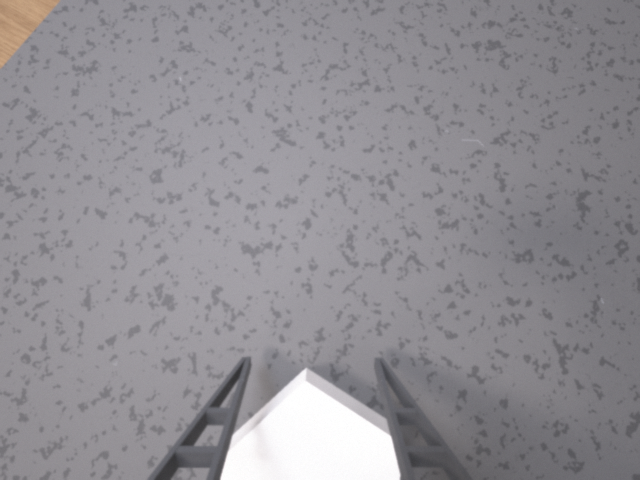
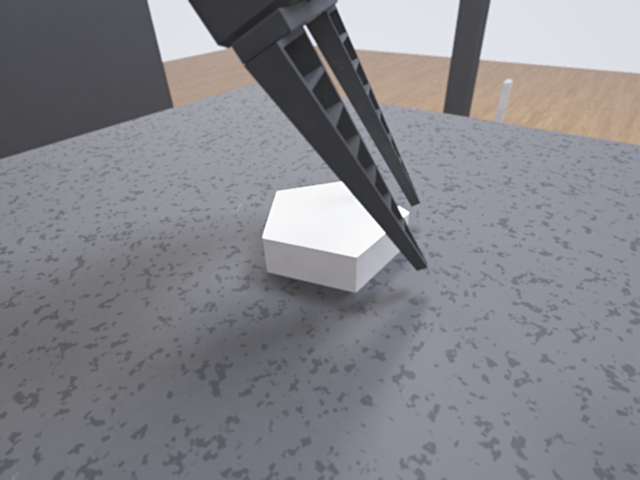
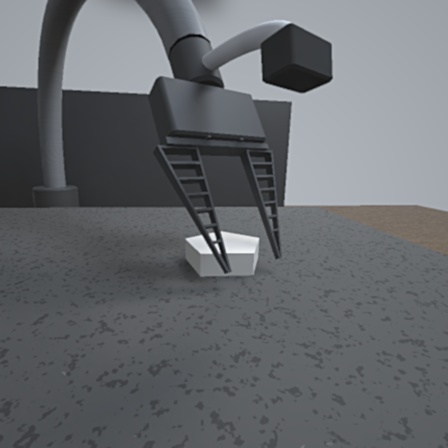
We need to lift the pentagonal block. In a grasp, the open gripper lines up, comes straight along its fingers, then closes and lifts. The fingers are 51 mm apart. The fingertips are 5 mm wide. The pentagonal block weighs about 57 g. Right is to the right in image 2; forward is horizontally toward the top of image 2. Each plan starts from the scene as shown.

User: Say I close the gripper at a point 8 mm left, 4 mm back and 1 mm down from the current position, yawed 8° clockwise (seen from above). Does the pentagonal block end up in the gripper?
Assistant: No.

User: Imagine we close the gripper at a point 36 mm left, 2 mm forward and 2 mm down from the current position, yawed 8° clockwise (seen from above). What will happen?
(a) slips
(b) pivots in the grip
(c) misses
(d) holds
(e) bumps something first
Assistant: e

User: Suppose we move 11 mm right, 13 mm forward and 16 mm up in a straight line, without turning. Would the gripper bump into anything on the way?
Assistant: No

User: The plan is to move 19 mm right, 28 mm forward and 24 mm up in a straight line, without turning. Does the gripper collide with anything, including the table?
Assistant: No
